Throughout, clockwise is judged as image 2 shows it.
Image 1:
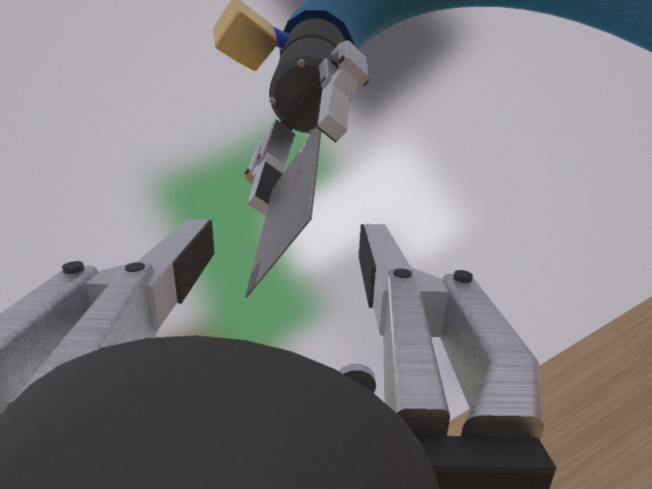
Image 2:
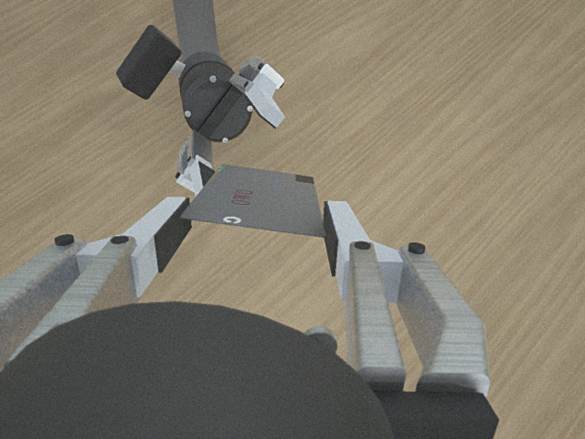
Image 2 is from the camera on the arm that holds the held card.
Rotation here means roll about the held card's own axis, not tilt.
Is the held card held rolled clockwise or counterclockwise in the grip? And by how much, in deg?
6.8 degrees clockwise
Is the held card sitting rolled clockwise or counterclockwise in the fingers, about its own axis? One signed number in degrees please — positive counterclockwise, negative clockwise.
-6.8
